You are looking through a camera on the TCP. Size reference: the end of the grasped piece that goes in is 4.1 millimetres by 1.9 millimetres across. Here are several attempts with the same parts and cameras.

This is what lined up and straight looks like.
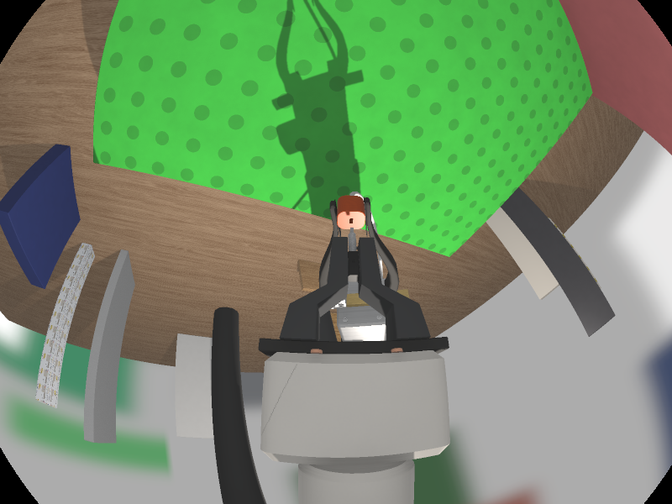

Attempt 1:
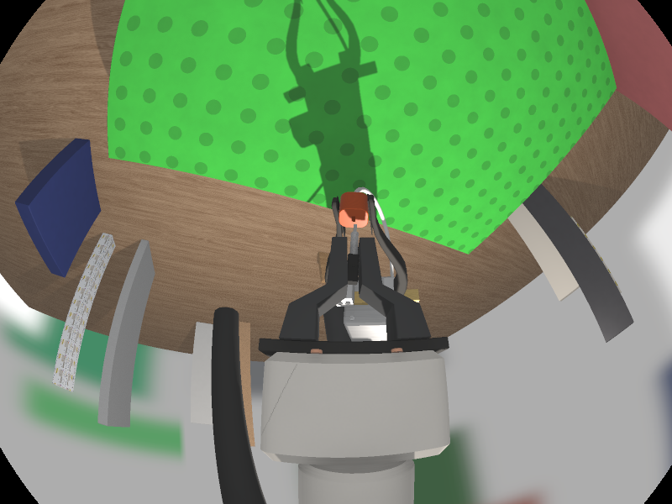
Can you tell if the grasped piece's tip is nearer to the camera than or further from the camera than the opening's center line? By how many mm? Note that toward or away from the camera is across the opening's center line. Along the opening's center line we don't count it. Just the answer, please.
further, 2.2 mm
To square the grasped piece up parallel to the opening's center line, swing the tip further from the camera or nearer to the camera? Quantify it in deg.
further, 12 degrees

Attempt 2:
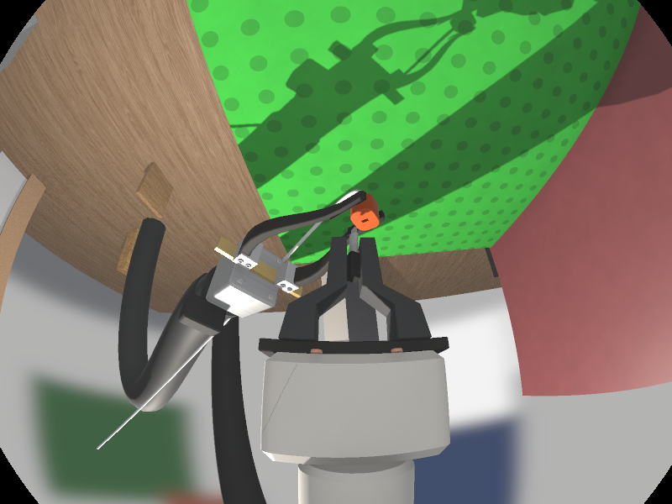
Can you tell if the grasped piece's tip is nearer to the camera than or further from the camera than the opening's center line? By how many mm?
nearer, 1.1 mm
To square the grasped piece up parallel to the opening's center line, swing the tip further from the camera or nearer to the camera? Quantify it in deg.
0 degrees

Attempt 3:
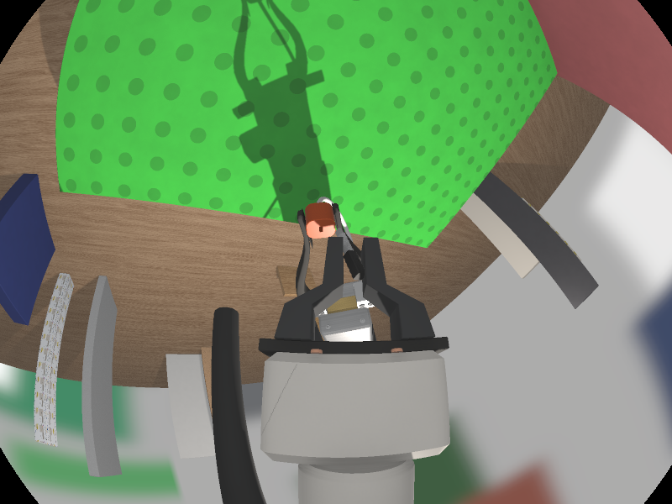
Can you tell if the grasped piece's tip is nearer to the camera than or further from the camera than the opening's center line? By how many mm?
further, 1.4 mm
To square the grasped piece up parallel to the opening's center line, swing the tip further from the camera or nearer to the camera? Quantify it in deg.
further, 1 degree
